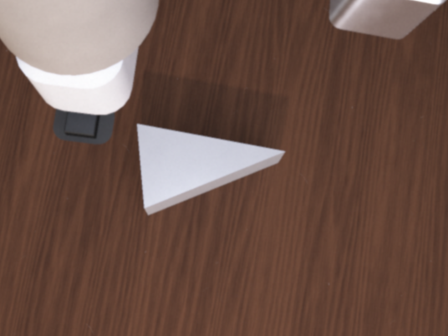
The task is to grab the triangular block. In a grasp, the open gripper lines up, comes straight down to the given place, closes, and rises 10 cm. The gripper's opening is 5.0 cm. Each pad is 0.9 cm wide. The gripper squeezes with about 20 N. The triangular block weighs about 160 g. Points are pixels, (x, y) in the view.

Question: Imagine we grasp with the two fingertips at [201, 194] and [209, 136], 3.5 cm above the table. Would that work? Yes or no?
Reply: Yes
